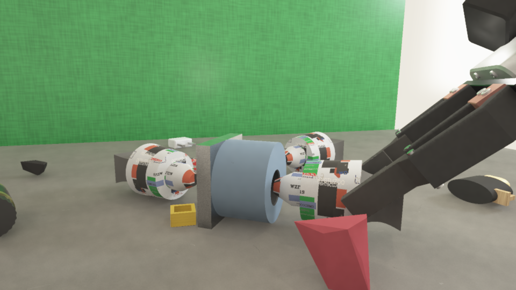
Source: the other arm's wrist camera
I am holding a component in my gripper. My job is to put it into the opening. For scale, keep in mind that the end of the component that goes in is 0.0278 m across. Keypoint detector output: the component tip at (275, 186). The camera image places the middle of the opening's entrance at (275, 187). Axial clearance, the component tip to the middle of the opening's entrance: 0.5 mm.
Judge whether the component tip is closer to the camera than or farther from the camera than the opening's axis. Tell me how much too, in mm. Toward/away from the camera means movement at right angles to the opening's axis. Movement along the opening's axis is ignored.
Hard to tell from this view: probably between 15.0 mm closer and 0.0 mm. A closer look or another angle would help.
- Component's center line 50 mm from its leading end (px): (335, 193)
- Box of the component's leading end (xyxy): [273, 179, 277, 193]
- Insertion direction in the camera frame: [-0.95, -0.07, 0.31]
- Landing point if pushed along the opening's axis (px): (274, 186)
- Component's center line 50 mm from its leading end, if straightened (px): (335, 193)
